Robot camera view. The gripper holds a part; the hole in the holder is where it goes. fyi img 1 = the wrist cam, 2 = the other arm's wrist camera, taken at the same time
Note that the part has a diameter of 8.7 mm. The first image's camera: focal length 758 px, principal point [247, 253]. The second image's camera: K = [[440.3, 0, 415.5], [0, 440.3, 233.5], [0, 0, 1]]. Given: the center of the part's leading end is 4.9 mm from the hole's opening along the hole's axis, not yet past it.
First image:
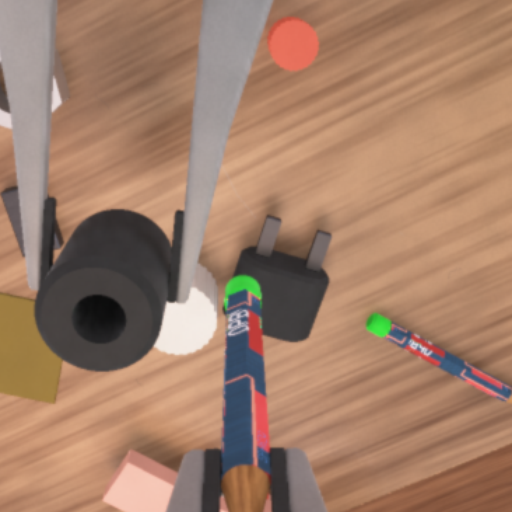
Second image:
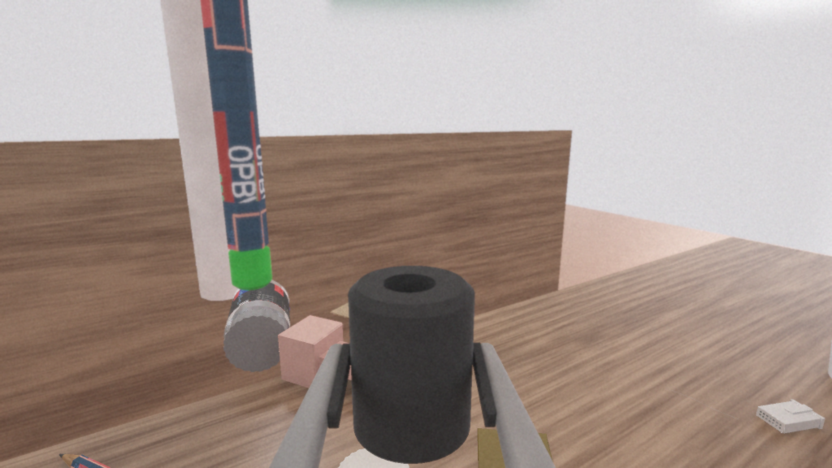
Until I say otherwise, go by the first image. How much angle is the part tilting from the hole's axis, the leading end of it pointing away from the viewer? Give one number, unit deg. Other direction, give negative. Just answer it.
0.4

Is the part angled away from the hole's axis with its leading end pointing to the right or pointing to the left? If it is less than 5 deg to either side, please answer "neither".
neither

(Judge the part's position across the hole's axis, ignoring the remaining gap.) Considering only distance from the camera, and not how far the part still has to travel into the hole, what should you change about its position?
Move it farther from the camera

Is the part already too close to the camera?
Yes

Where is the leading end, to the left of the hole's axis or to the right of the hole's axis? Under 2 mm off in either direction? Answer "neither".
Right

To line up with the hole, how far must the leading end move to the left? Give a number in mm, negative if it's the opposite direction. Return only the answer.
33.9
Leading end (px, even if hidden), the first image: [242, 290]
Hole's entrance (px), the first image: [99, 319]
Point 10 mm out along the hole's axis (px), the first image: [92, 337]
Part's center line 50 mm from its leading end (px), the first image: [244, 396]
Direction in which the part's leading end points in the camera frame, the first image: [-0.01, -0.35, 0.94]
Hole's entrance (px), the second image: [409, 282]
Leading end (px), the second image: [252, 284]
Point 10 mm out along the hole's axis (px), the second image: [409, 245]
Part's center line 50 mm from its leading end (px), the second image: [229, 48]
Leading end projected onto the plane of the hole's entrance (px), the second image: [254, 304]
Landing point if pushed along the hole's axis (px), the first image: [242, 282]

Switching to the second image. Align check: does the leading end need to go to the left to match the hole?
No

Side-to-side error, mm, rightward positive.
-37.5 mm
